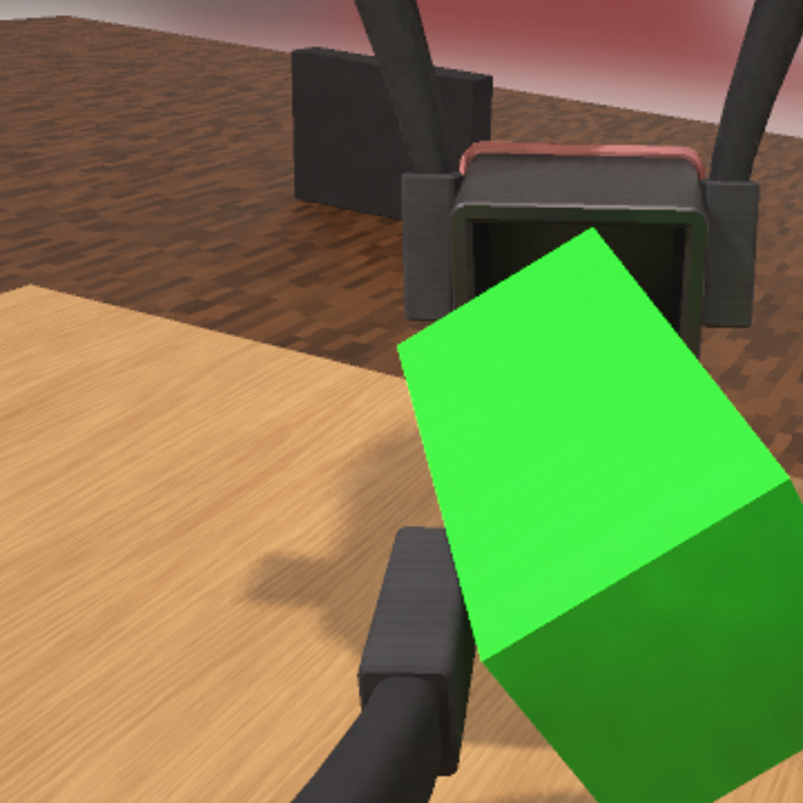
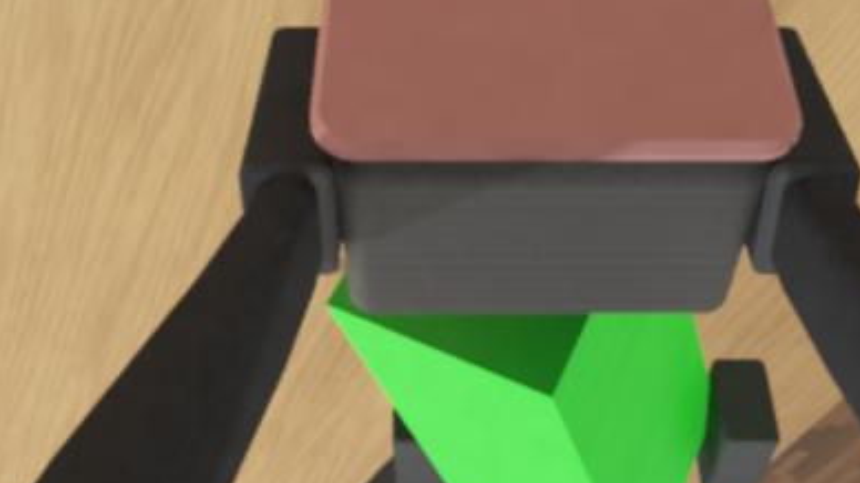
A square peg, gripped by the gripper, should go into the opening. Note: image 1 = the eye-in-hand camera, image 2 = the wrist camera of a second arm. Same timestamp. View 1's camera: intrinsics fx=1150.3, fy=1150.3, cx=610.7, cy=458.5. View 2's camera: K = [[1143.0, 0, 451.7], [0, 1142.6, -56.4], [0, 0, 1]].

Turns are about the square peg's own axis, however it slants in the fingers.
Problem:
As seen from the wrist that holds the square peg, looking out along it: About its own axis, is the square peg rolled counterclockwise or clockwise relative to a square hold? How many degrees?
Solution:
counterclockwise, 29°
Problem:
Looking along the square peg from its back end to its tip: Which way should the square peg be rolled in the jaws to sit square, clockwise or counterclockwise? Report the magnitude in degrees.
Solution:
clockwise, 29°
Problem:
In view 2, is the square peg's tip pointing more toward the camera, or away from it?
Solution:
toward
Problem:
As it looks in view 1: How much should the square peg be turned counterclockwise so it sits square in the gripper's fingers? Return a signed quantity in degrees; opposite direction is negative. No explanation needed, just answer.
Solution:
-29
